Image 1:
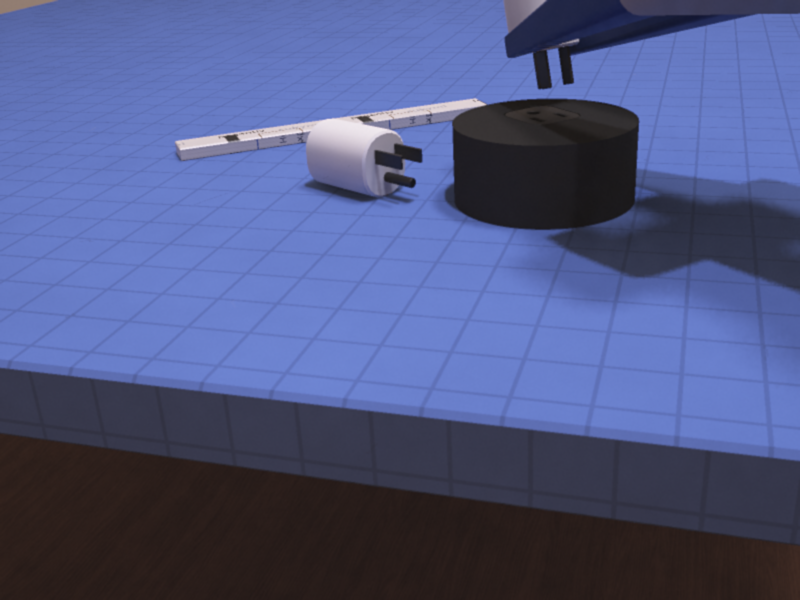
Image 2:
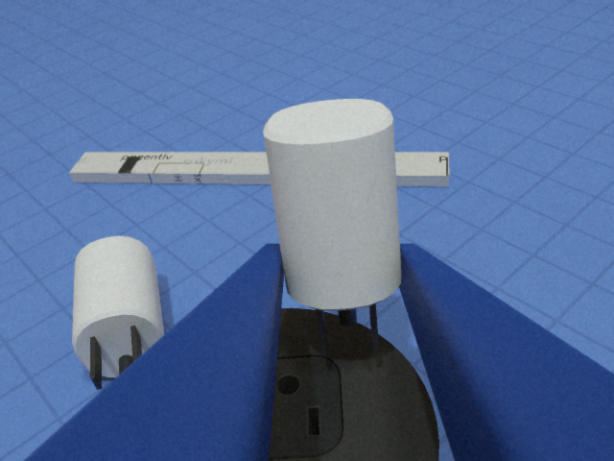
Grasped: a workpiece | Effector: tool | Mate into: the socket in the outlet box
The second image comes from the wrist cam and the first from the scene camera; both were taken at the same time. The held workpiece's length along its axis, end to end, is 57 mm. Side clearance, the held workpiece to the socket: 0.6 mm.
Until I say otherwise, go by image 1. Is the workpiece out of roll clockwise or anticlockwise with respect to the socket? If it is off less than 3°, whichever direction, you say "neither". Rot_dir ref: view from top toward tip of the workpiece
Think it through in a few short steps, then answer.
Across its tip, its midline runs from (538, 90) to (562, 85)
Matched to the socket, that would run from (538, 90) to (562, 85)
So it's rolled about 0°
Answer: neither

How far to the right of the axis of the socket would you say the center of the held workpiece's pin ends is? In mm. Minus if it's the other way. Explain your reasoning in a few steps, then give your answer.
Tip at (550, 87), socket at (541, 114)
Gap along the axis ≈ 7.2 mm
Pushed straight in, it lands at (550, 103)
Its miss has a component of 8.6 px to the right
Scale that way ≈ 2.24 px/mm
Offset = 8.6 / 2.24 = 3.8 mm
Answer: 3.8

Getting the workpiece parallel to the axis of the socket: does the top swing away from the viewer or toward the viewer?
Toward

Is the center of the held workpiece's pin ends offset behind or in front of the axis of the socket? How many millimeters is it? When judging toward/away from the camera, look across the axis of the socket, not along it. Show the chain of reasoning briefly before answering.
Image 1: tip at (550, 87), socket at (541, 114)
Image 2: tip at (349, 335), socket at (287, 403)
Let g be the gap along the axis, d the offset away from image 1's camera, and s the offset to the right in image 1
s ≈ 3.9 mm
In image 1 it looks 12.2 mm out along the axis: 0.97 g + 0.24 d = 12.2
In image 2 it looks 19.0 mm across the axis (right is positive): 0.77 d + 0.63 s = 19.0
Solving: g = 7.3 mm, d = 21.5 mm
Answer: Behind, 21.5 mm
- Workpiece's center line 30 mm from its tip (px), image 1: (541, 20)
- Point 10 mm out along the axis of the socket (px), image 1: (542, 92)
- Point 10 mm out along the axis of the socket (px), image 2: (282, 379)
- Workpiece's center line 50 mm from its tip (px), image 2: (330, 147)
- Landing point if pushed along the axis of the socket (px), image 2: (350, 353)
